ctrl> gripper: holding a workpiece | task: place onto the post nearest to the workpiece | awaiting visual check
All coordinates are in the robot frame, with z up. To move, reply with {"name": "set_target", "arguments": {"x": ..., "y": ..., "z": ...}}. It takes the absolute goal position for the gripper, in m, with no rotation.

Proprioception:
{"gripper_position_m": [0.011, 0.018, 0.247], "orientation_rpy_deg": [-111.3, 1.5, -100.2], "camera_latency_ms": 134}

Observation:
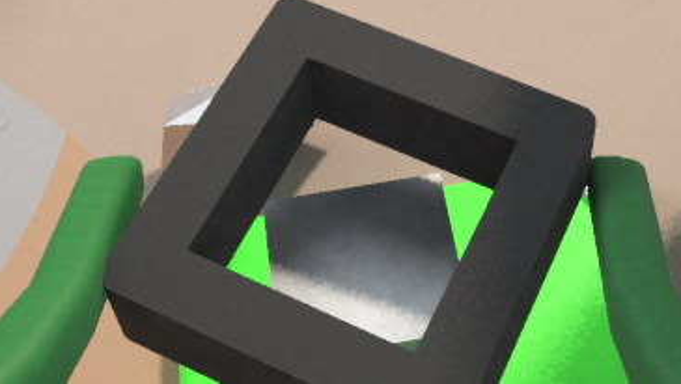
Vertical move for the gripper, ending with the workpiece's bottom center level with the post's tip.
{"name": "set_target", "arguments": {"x": 0.011, "y": 0.018, "z": 0.244}}
